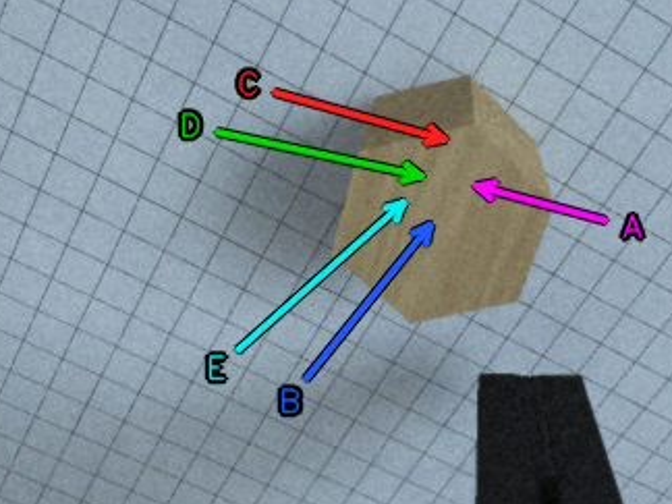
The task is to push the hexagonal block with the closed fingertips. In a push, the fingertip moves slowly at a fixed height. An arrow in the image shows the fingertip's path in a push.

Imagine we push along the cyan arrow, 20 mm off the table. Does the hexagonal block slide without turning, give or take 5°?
No
